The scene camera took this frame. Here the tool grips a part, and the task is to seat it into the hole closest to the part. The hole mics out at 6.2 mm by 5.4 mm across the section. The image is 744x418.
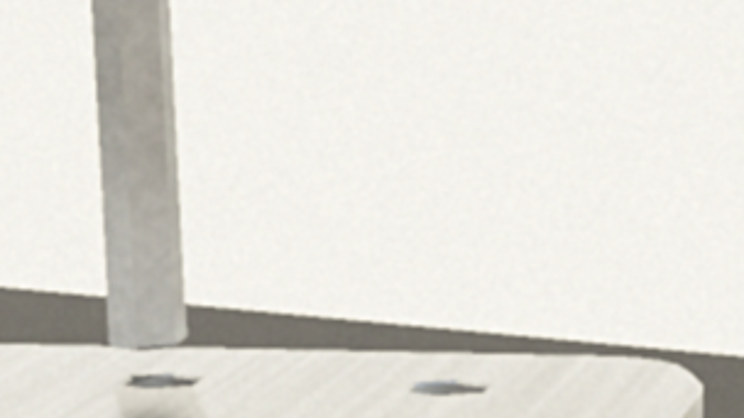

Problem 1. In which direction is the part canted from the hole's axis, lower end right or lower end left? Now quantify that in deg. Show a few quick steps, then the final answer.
Lower end at (148, 344)
20 mm back along its center line: (134, 80)
If it were straight, that would be at (141, 79)
The difference has a component of 7.4 px left
At about 13.61 px/mm, that's 7.4 / 13.61 = 0.5 mm
Its tail end leans asin(0.5 / 20) = 1° that way, so its lower end points right
Final answer: Right, 1°
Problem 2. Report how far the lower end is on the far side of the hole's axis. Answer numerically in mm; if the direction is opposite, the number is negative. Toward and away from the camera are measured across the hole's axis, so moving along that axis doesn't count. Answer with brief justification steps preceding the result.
Lower end at (148, 344), hole at (160, 380)
Gap along the axis ≈ 2.8 mm
Pushed straight in, it lands at (149, 380)
Its miss has a component of 0.4 px away from the camera
Scale that way ≈ 2.41 px/mm
Offset = 0.4 / 2.41 = 0.2 mm
Final answer: +0.2
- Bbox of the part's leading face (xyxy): [111, 336, 185, 352]
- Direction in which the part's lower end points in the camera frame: [0.08, 0.97, 0.24]
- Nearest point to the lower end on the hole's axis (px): (160, 344)
